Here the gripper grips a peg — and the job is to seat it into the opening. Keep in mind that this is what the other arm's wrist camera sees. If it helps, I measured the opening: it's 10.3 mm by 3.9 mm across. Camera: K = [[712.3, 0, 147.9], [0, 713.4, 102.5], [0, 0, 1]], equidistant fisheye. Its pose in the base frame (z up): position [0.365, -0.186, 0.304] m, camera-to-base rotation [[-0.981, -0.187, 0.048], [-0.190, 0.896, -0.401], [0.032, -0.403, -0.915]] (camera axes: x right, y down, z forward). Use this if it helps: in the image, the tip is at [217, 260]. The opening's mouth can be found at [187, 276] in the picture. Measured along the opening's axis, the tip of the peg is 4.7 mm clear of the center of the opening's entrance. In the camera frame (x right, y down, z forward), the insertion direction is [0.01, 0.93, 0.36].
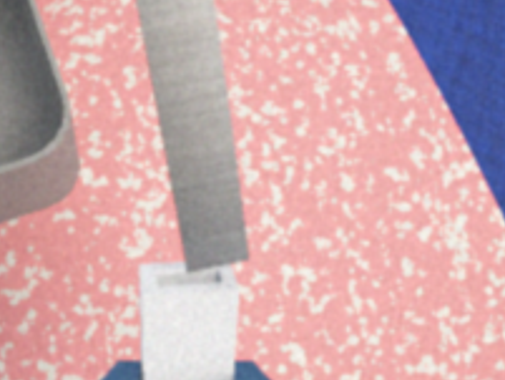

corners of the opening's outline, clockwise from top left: [154, 271], [217, 268], [221, 281], [156, 285]
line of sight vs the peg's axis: 54°
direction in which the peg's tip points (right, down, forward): [0.17, 0.91, 0.39]
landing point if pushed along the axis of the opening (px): [216, 284]
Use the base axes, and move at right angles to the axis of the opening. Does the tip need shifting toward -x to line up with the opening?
no
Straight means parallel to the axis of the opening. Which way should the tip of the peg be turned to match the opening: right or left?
Left
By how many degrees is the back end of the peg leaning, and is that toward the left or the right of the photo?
9°, toward the left.
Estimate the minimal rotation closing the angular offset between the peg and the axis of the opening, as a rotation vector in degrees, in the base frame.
[3, -6, -7]
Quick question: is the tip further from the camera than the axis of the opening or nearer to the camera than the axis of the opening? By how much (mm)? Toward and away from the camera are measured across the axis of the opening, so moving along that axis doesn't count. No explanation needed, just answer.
2.0 mm nearer
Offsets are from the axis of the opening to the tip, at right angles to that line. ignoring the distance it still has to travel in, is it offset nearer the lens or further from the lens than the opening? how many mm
nearer the lens, 2.0 mm
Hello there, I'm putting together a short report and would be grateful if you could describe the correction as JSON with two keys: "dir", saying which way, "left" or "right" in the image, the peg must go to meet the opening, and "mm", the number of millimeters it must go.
{"dir": "left", "mm": 4.6}
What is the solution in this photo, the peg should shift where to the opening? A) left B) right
A
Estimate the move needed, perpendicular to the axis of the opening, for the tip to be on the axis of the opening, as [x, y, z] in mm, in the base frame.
[4.6, -0.8, -1.8]
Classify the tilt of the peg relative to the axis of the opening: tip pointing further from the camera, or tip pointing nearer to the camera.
further
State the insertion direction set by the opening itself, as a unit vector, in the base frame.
[-0.17, 0.69, -0.71]
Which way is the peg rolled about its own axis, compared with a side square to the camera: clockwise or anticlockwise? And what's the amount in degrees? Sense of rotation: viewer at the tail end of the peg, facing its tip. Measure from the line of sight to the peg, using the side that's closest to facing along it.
4° anticlockwise
